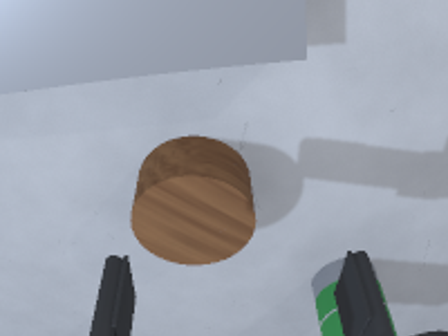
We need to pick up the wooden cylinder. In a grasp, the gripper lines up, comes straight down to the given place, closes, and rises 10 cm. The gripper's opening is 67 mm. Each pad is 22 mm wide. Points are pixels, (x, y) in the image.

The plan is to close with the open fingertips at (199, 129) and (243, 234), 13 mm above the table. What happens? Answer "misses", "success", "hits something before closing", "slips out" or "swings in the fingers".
success
